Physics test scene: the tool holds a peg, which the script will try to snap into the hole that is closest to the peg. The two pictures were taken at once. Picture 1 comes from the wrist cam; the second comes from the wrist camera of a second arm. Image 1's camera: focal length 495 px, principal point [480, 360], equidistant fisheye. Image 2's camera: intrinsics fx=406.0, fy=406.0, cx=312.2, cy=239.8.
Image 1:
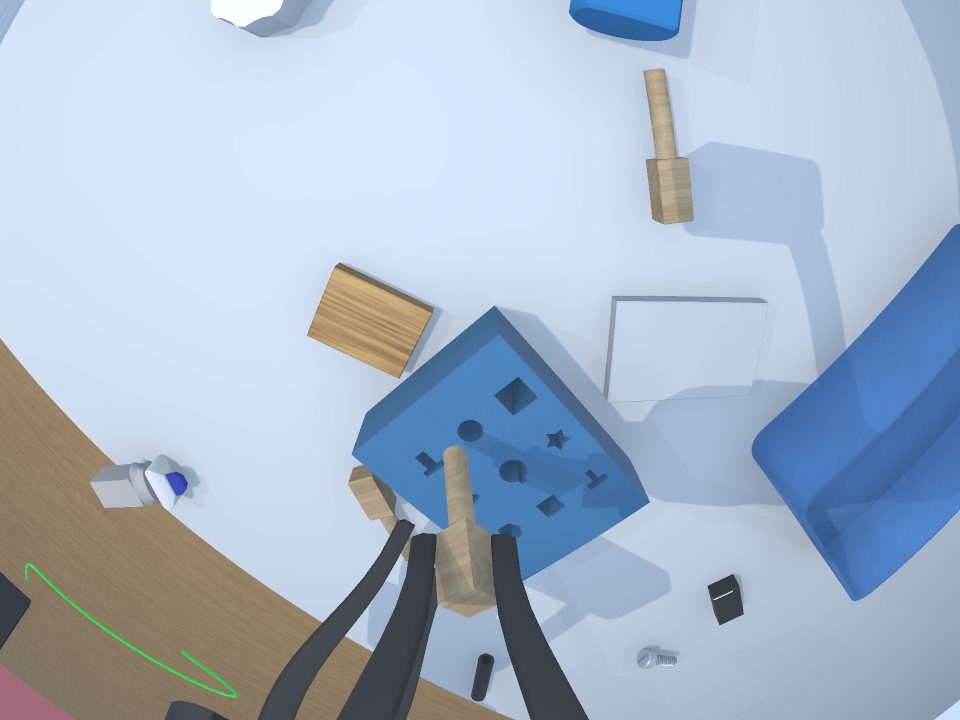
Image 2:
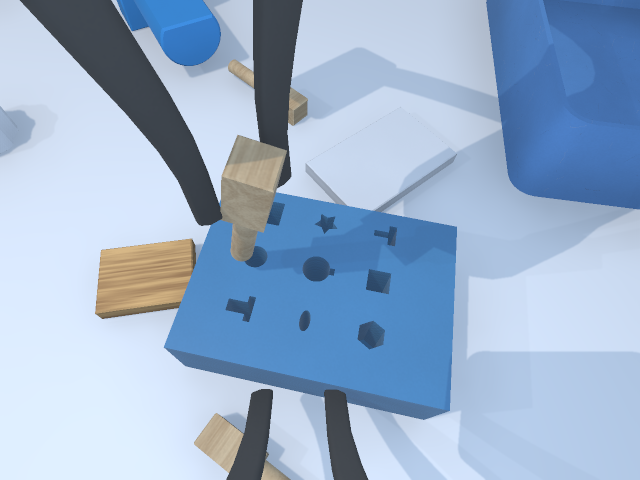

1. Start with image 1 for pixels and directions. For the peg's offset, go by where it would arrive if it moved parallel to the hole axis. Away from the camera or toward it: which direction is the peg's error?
Away from the camera.

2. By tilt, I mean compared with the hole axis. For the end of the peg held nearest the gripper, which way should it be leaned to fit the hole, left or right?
left

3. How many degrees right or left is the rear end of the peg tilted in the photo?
5.3° right.

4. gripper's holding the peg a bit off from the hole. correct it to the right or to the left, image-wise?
to the right

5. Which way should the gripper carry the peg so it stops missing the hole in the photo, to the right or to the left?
It should carry it to the right.

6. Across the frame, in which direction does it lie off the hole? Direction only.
left

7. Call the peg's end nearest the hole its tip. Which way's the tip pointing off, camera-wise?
Toward the camera.

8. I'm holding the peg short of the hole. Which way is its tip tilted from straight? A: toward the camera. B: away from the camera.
A
